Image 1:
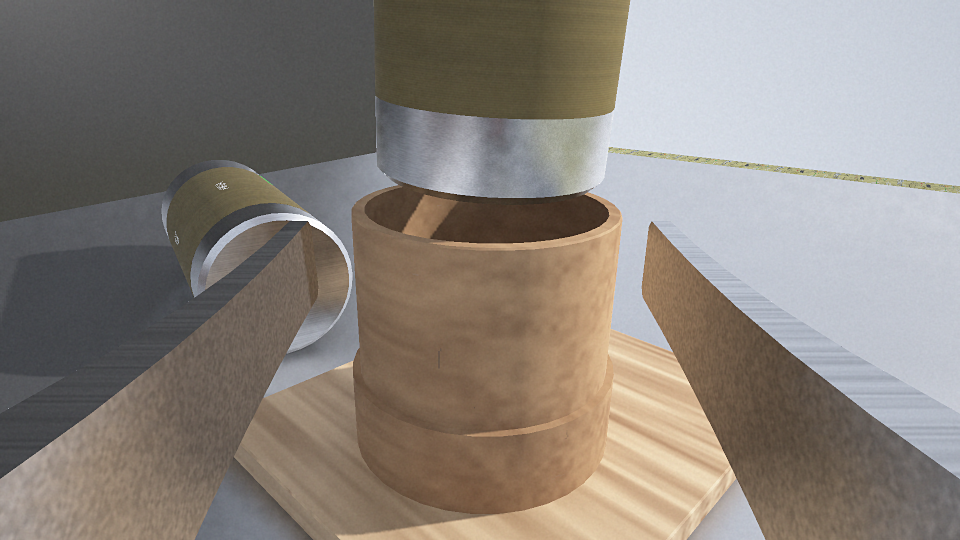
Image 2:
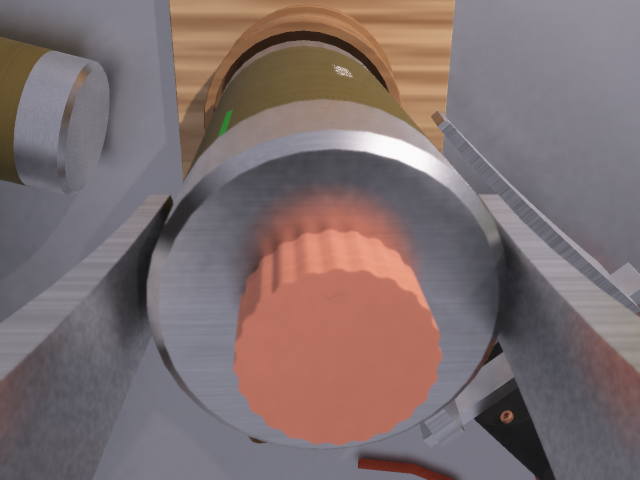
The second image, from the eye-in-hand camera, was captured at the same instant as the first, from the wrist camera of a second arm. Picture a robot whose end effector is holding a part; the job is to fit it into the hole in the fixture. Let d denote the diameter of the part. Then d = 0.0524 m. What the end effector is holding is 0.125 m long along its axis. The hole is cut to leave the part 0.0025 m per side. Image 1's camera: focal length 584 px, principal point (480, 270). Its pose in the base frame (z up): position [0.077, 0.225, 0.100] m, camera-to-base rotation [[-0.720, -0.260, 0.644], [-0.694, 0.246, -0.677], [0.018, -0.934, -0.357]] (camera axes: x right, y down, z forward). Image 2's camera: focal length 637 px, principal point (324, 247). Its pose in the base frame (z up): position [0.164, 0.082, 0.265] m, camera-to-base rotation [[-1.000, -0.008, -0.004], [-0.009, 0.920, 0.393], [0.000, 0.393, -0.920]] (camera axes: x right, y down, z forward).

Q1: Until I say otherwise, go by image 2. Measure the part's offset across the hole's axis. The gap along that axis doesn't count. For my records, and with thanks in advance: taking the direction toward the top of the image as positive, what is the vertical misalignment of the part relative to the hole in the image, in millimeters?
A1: +1 mm
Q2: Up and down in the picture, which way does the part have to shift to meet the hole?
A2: Down
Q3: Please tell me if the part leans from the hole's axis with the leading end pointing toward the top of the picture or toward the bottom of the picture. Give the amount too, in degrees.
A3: Up, 1 degree
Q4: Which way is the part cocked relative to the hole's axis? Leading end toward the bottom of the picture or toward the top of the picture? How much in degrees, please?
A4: Up, 1 degree
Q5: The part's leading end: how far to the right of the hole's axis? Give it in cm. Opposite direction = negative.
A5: 0.0
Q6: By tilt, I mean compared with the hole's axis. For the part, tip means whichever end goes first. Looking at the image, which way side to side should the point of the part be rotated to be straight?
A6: Right
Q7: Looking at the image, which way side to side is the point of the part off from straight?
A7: Left
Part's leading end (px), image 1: (489, 173)
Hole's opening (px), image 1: (486, 205)
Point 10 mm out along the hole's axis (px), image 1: (487, 163)
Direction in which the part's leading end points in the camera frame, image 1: [-0.06, 0.91, 0.41]
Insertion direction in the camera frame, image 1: [-0.02, 0.93, 0.36]
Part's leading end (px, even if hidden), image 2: (303, 129)
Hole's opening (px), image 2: (303, 126)
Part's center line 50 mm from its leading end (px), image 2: (311, 179)
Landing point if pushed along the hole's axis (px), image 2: (304, 124)
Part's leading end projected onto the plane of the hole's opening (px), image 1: (489, 205)
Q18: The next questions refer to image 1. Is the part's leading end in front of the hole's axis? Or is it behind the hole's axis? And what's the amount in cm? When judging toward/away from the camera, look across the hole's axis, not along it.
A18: 0.0 cm
